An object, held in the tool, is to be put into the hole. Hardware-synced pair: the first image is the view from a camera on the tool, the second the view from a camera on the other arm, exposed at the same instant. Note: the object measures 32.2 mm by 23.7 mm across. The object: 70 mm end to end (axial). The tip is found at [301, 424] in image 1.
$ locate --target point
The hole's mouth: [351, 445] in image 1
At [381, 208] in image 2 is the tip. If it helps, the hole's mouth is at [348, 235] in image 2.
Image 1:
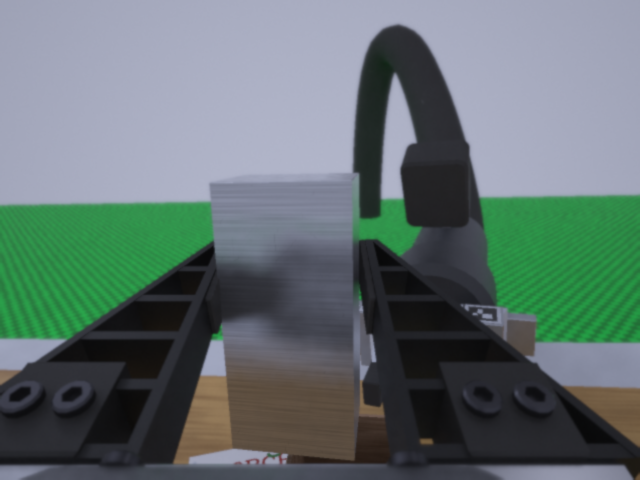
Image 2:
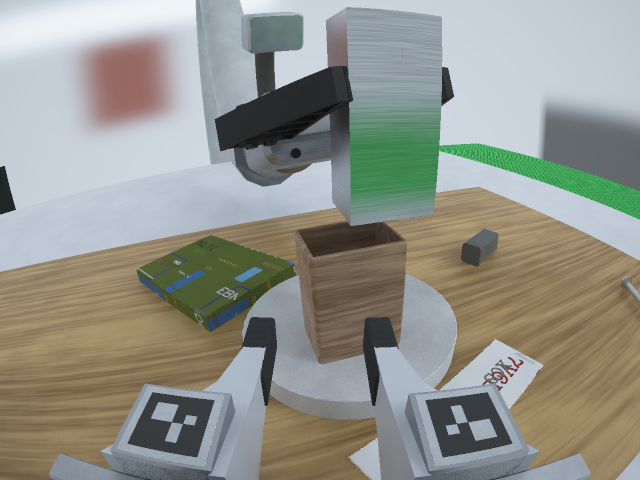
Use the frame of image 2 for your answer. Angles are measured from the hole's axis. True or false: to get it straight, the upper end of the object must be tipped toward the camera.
False
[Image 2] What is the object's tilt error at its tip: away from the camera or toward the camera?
The tip is off by 3° away from the camera.
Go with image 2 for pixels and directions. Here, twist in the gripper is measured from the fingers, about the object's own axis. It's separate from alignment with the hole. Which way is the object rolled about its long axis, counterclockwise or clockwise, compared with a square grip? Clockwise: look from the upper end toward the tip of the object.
Clockwise
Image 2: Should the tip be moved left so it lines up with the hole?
Yes
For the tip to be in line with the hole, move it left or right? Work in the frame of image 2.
Left
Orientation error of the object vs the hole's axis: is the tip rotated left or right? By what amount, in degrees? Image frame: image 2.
2° left
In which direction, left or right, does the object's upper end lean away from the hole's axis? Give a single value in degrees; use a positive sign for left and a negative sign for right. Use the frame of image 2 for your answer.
-2
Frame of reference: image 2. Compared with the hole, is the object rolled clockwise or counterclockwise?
Clockwise
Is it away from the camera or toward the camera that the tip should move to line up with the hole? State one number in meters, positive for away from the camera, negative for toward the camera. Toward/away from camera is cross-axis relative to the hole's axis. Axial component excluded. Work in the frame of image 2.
-0.0068
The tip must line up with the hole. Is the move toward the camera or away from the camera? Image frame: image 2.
Toward
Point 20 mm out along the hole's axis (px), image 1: [351, 387]
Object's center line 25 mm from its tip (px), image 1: [297, 344]
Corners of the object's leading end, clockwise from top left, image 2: [332, 202], [405, 194], [433, 215], [350, 226]
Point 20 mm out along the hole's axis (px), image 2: [346, 182]
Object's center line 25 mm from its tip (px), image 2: [382, 143]
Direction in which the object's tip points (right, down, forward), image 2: [0.04, 0.89, 0.46]
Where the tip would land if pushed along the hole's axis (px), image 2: [381, 227]
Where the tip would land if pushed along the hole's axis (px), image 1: [302, 446]
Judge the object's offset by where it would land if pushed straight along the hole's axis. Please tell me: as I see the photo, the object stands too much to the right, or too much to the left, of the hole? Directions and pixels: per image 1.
Too much to the left
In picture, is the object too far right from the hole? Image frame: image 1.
No
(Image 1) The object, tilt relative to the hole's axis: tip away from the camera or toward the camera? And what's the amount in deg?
4° toward
